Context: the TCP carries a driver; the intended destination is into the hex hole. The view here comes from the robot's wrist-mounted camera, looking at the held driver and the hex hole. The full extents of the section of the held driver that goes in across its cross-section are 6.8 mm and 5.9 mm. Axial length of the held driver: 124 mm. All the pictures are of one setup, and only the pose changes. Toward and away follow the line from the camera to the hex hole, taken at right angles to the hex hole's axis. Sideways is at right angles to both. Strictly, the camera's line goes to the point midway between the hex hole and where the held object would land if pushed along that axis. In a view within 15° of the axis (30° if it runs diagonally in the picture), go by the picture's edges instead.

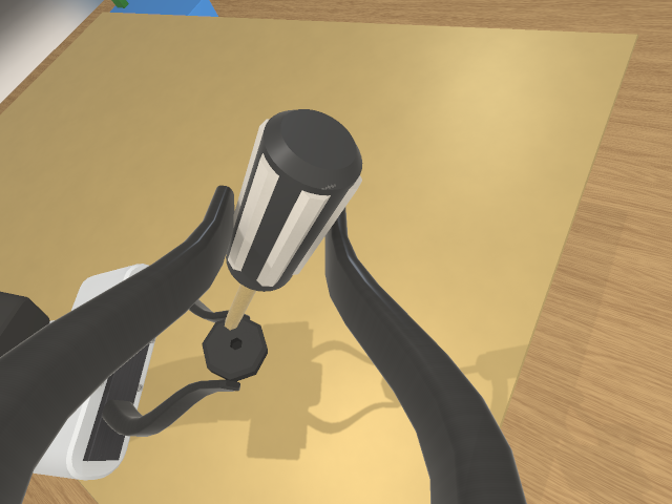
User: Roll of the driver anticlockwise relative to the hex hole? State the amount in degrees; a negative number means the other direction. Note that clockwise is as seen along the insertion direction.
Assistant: 0
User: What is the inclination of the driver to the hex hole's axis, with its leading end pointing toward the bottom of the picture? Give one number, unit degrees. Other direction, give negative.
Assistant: +4
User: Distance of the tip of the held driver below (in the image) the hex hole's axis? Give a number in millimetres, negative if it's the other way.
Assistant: -2.8
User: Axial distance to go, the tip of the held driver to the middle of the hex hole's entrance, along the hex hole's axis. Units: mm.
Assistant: Hard to tell from nearly end-on: roughly 17 to 40 mm. A look from the side would settle it.

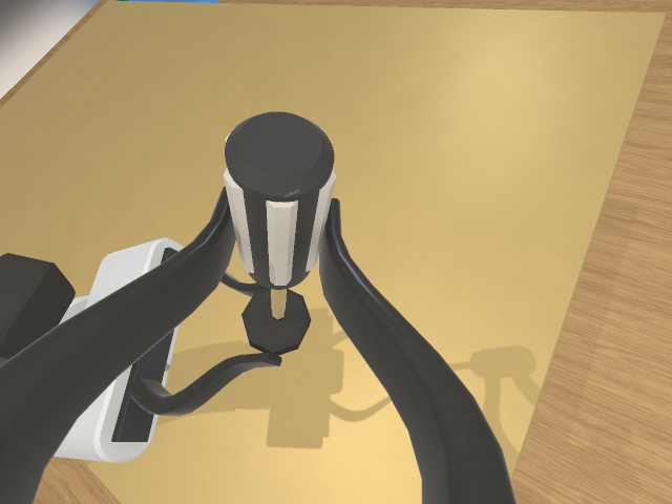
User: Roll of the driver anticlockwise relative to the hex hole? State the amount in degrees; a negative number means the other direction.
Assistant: 0
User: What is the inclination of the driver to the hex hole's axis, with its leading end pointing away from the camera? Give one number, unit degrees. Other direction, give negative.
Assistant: 0
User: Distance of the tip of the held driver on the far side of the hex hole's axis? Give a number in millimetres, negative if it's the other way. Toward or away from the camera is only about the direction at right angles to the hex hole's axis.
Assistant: 0.0
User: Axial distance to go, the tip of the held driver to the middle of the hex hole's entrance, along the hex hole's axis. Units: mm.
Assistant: 1.9 mm

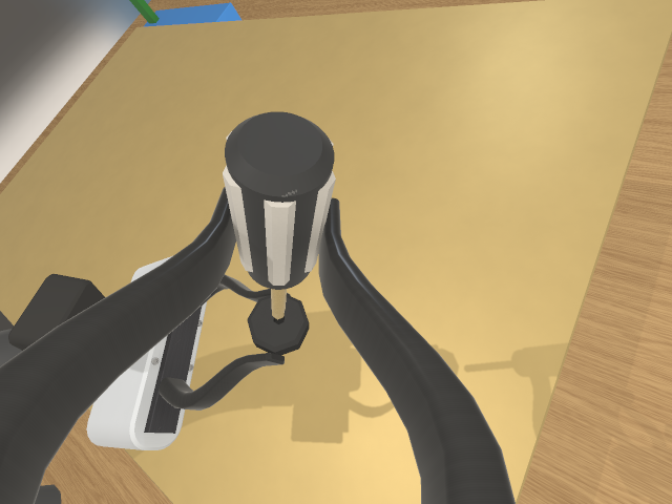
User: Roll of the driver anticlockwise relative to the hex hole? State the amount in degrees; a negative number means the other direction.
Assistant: -2
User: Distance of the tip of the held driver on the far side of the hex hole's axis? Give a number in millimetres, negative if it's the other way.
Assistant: -5.2
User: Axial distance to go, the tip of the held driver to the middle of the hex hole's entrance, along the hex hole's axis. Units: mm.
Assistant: 25.7 mm

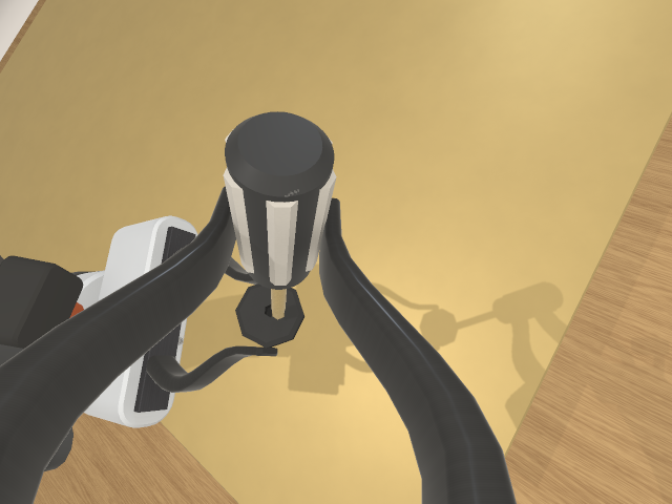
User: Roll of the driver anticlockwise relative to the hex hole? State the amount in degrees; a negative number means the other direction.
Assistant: 0
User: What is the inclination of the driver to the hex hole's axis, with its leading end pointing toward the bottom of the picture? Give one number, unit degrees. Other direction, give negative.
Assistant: +11
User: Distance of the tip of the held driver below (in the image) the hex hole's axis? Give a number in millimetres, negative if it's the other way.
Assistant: +1.8
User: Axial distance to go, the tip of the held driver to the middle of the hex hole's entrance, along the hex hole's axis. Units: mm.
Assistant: Hard to tell from nearly end-on: roughly 0 to 11 mm. A look from the side would settle it.

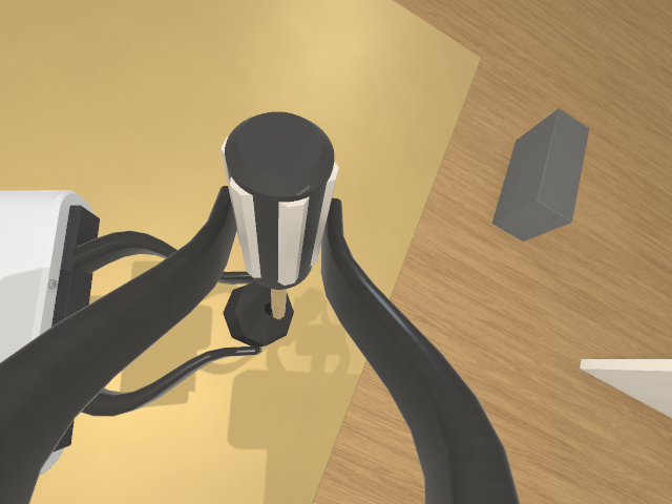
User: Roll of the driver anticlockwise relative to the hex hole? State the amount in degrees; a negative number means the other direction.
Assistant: +3
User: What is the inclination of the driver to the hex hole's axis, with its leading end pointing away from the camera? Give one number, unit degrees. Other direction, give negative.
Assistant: +30
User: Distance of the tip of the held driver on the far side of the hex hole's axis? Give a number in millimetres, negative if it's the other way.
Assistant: -0.8
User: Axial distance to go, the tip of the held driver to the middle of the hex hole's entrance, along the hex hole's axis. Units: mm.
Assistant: 8.5 mm

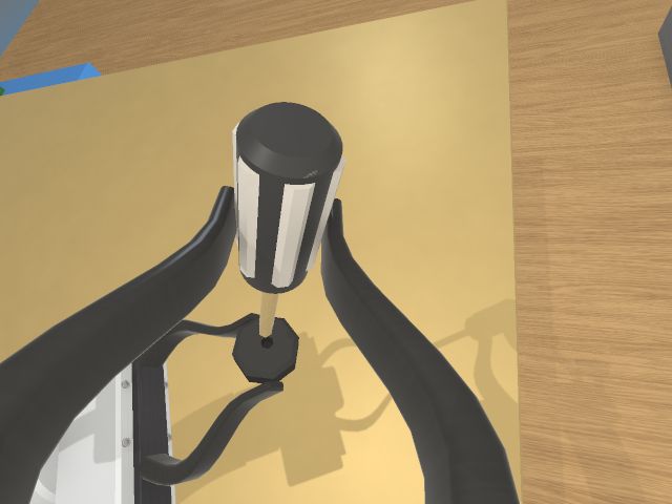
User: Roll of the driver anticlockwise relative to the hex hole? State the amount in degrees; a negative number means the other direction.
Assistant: -10
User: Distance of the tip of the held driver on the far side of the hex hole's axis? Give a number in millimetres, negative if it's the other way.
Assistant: -0.1
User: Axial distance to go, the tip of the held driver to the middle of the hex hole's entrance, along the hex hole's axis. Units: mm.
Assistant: 17.0 mm

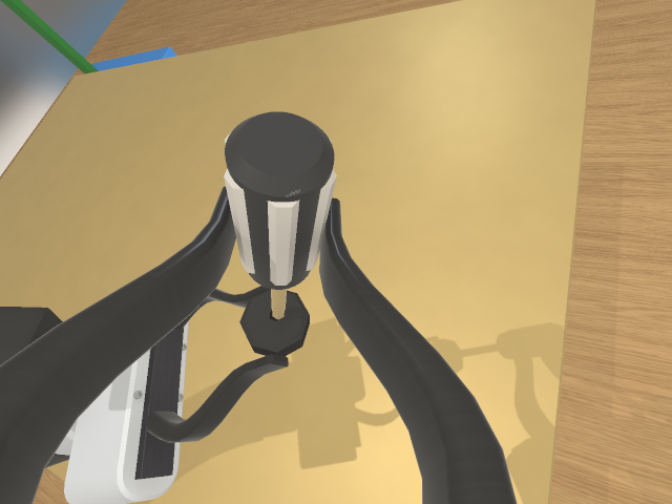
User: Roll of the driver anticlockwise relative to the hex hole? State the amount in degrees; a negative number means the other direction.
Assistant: -8
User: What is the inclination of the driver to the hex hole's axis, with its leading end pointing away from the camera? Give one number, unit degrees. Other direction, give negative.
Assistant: +6
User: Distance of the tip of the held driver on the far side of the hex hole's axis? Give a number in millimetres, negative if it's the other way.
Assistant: -0.7
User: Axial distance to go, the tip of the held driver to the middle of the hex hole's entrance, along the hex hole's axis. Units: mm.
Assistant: 2.4 mm

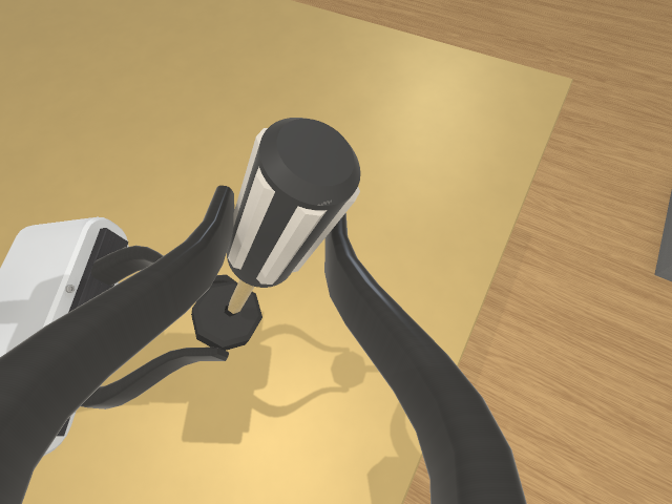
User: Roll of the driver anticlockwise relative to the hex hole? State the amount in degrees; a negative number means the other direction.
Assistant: 0
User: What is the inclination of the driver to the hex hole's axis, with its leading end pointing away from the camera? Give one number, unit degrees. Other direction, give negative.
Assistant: 0
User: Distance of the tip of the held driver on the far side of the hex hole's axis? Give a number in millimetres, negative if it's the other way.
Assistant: -1.0
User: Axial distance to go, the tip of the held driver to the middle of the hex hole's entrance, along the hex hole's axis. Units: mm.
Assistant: 9.3 mm
